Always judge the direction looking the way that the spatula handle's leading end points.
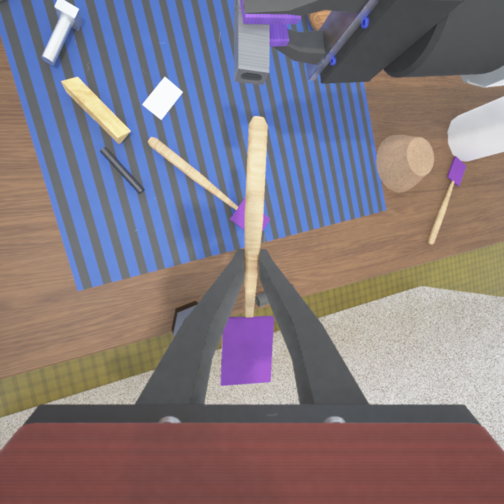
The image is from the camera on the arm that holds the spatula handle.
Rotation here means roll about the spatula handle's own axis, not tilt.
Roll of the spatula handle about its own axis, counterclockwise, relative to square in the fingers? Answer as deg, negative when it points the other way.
-13
